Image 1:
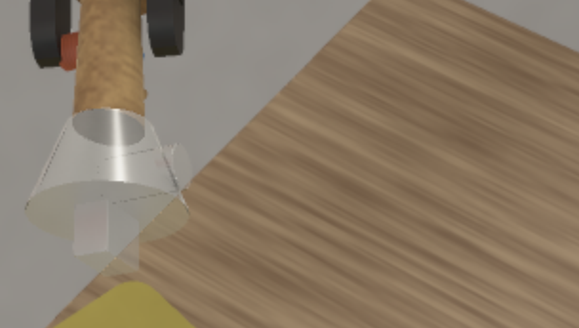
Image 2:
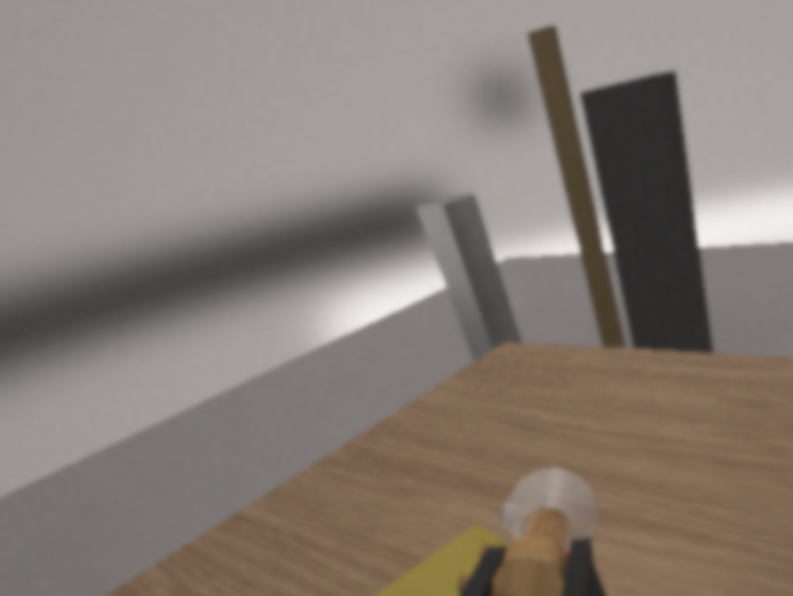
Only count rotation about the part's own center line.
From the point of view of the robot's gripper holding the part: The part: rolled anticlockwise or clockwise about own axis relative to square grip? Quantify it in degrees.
16° clockwise
